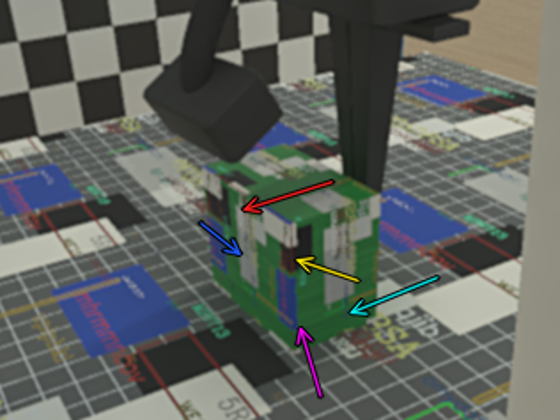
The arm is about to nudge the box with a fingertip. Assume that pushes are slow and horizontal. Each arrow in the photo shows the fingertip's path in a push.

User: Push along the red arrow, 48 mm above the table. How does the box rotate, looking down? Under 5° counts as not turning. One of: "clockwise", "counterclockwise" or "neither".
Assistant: counterclockwise
